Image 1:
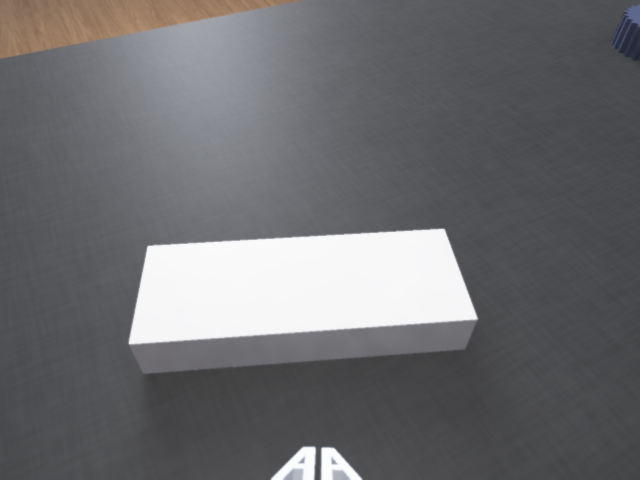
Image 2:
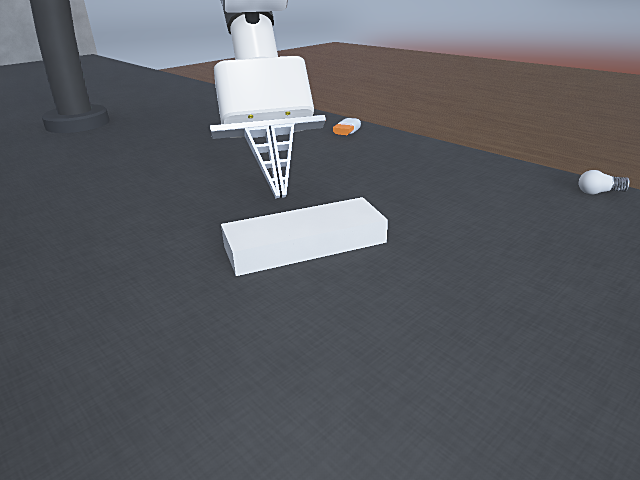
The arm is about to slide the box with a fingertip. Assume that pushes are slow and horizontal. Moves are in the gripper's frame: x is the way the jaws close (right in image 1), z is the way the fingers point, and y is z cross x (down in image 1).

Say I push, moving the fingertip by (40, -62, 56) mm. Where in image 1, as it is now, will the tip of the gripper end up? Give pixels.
(418, 257)

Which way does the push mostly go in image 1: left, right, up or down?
up

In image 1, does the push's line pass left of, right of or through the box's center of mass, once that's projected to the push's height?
Right of it

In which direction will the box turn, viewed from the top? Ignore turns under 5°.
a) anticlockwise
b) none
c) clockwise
a

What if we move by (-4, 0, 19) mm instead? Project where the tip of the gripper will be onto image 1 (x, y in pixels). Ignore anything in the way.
(307, 436)

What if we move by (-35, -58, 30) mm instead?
(229, 263)

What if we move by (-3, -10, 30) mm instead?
(311, 397)

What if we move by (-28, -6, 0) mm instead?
(226, 436)
